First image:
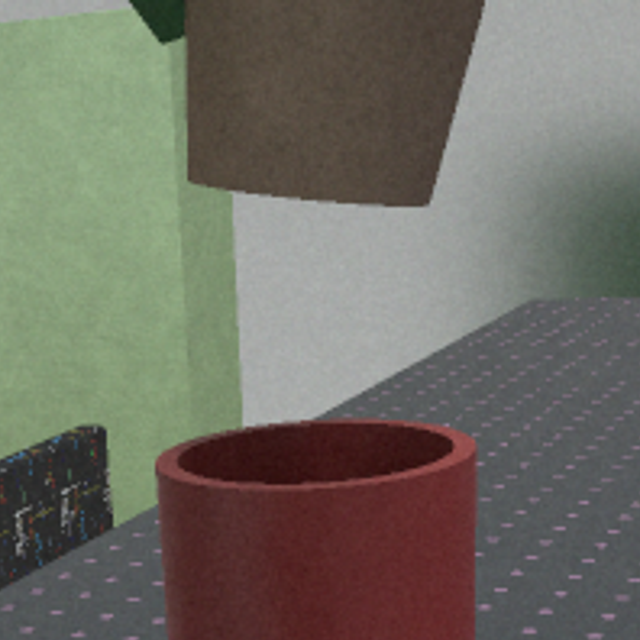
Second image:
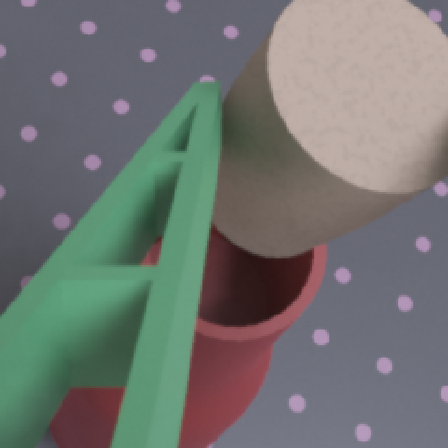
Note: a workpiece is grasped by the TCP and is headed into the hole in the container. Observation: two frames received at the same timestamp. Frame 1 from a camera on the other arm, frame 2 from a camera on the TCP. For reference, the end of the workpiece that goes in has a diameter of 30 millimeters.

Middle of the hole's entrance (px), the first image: x=313, y=451
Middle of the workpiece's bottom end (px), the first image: x=308, y=191
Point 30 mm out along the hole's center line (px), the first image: x=304, y=163
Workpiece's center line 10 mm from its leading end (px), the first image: x=321, y=88
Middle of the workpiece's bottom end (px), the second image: x=268, y=181
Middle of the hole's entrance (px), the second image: x=232, y=243
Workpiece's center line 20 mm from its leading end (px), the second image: x=321, y=133
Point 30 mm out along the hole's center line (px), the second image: x=271, y=181
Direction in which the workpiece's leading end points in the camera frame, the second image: [-0.41, 0.43, 0.80]
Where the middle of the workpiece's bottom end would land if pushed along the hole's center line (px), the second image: x=233, y=237
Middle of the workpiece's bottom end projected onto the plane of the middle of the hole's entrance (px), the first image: x=315, y=448
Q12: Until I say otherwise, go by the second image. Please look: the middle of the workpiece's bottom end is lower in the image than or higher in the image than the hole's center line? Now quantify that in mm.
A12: 1.2 mm higher
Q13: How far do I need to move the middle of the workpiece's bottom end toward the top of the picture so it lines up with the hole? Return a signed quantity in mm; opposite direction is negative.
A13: -1.2
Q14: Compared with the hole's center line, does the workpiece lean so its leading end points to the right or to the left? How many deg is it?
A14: 9 degrees left
